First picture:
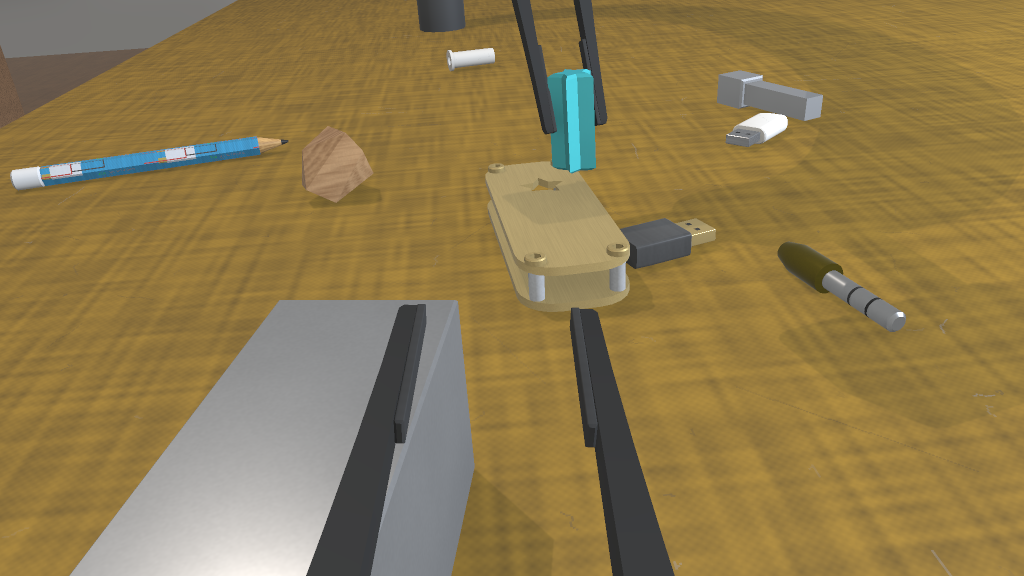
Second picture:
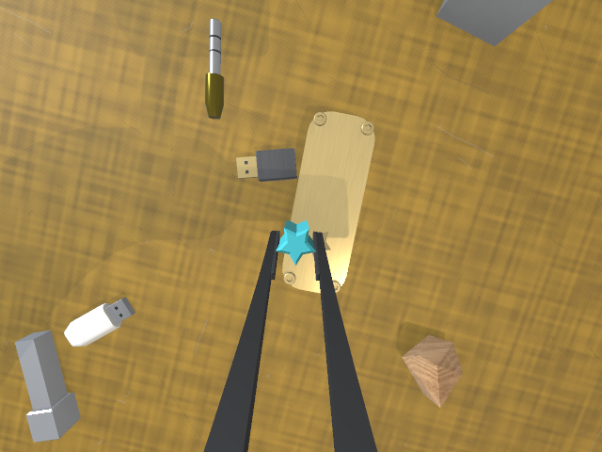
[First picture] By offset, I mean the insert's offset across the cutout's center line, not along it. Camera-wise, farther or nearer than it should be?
Nearer

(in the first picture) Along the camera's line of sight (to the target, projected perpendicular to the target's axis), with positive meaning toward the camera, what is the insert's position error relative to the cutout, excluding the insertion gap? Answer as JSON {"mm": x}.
{"mm": 1}

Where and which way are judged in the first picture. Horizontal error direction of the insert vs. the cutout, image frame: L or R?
R

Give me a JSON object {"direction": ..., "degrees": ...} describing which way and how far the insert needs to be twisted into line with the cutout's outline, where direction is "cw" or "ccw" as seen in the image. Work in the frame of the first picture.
{"direction": "cw", "degrees": 9}
